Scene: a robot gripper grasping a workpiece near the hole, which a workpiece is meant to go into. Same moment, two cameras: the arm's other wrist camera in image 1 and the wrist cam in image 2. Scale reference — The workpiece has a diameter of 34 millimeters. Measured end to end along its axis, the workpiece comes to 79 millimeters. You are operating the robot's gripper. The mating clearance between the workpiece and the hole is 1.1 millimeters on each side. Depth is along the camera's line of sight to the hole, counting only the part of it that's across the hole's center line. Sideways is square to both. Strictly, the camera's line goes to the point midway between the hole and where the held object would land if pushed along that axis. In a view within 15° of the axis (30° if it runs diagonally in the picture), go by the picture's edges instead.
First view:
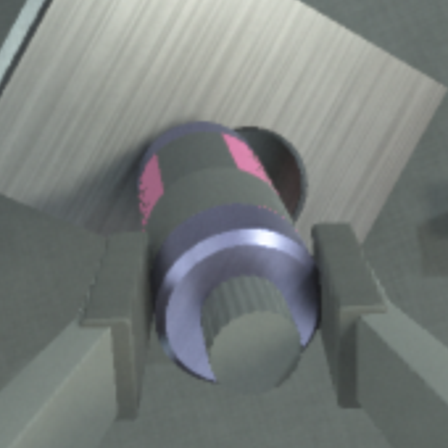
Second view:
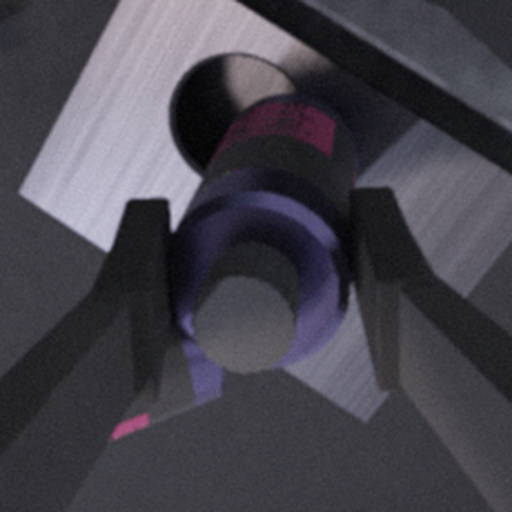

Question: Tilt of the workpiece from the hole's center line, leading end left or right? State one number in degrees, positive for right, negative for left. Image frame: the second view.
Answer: -3
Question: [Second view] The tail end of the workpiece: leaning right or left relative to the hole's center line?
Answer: right
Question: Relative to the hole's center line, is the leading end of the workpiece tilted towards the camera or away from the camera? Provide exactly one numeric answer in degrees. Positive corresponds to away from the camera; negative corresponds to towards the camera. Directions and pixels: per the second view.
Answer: 6
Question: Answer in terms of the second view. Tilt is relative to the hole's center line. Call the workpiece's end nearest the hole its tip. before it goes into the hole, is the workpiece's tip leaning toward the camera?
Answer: no
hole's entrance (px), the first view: (244, 192)
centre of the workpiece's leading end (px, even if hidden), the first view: (198, 176)
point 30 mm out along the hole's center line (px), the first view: (278, 233)
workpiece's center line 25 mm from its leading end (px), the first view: (211, 216)
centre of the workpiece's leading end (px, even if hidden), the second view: (290, 155)
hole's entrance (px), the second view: (239, 123)
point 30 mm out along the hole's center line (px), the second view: (205, 173)
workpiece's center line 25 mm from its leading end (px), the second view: (279, 193)
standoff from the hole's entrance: 2 mm
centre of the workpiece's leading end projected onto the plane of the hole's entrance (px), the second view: (291, 152)
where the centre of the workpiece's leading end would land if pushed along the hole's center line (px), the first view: (196, 174)
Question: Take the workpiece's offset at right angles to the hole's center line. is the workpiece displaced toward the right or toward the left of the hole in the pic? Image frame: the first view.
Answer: toward the left
